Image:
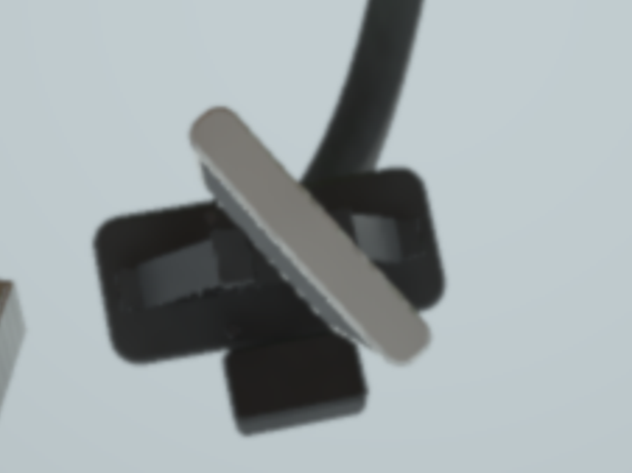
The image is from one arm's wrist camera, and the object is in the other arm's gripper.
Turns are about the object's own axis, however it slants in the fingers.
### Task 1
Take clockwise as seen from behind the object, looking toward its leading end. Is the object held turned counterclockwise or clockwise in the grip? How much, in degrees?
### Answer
31° clockwise
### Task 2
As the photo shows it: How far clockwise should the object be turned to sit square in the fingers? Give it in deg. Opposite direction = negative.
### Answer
31
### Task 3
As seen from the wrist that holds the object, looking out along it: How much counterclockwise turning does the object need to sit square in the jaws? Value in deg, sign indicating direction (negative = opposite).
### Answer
31
